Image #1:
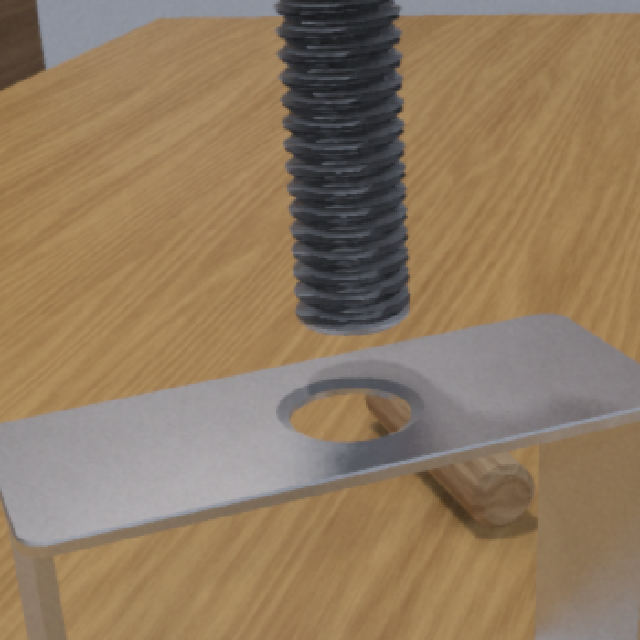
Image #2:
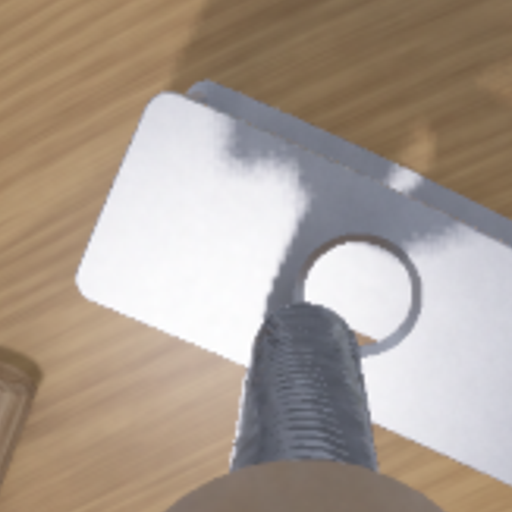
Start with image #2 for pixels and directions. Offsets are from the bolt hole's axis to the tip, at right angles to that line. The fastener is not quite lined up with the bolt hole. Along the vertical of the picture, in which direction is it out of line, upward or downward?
Downward
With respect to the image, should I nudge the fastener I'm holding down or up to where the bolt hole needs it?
up
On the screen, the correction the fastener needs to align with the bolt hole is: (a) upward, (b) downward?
(a) upward
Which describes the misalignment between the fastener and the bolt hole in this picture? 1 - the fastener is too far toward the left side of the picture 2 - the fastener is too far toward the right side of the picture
1
